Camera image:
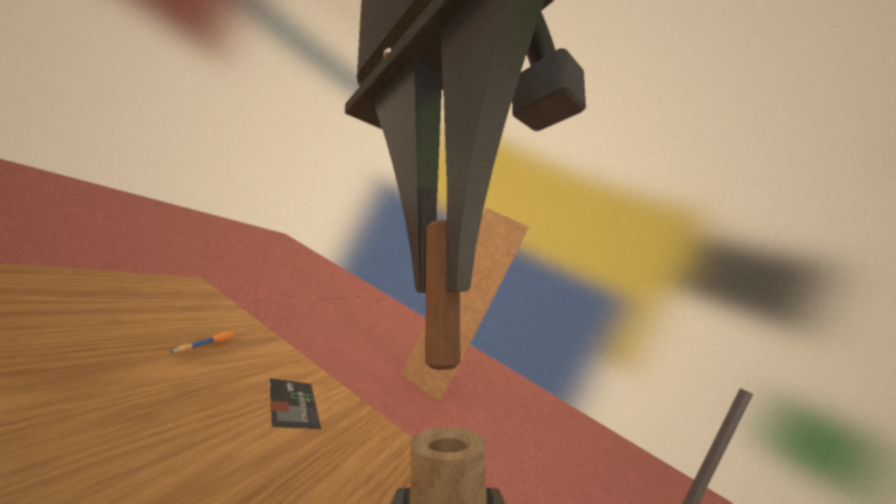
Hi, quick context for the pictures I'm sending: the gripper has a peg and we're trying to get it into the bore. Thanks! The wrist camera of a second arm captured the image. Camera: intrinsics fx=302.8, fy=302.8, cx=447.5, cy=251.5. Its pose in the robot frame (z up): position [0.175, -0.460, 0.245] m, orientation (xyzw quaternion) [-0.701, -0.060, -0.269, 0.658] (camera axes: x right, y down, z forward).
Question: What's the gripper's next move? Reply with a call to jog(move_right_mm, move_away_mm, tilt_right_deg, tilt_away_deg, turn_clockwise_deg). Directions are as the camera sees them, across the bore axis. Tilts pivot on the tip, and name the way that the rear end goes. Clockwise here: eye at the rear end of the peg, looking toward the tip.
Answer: jog(1.5, 1.4, 0, 0, 0)
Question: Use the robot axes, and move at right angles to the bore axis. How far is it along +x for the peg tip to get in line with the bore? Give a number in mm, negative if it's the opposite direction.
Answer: +2
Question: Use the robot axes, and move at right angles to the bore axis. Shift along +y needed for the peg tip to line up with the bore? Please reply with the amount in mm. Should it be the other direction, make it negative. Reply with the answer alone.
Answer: +1
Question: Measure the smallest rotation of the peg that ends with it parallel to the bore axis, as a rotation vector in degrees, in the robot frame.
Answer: [0, 0, 0]
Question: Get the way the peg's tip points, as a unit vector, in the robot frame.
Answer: [0.38, -0.29, -0.88]
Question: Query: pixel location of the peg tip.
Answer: (442, 367)
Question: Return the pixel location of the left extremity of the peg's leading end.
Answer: (430, 367)
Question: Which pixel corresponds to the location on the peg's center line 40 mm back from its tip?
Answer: (443, 234)
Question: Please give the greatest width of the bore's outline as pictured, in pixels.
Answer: 39 px
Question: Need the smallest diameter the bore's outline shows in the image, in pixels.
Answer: 17 px
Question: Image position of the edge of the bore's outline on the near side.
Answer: (448, 450)
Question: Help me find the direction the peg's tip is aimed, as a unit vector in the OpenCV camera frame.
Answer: [0.00, 0.98, -0.18]
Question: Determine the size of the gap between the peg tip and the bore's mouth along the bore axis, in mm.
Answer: 20 mm
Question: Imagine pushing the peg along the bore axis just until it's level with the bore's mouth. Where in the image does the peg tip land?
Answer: (442, 443)
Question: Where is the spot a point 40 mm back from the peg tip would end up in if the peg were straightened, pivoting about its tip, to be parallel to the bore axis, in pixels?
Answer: (443, 234)
